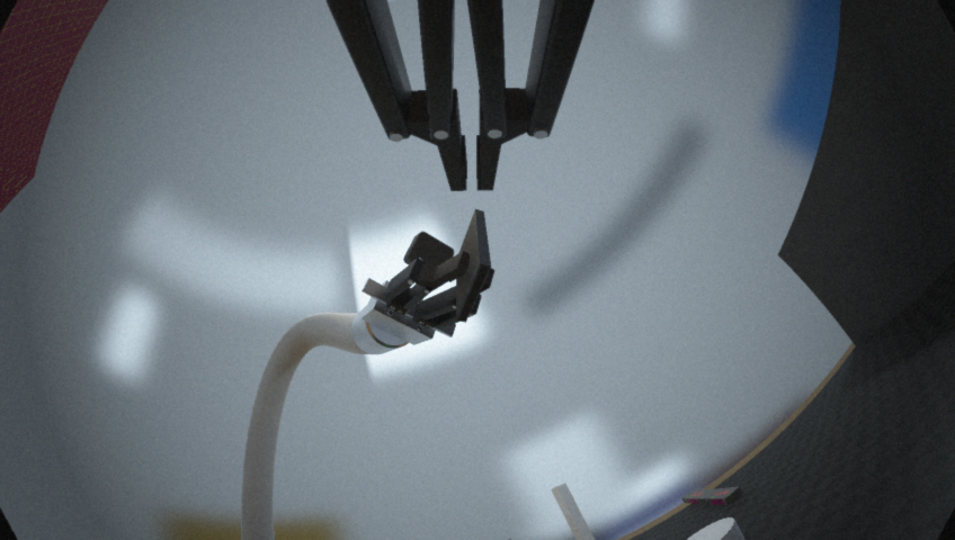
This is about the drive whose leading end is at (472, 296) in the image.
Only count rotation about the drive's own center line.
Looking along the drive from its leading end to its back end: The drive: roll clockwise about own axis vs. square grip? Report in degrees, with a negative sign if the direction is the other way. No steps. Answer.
-19
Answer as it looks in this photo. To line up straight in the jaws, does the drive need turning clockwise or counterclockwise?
Clockwise
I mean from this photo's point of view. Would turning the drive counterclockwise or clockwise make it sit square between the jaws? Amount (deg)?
Clockwise, 19°
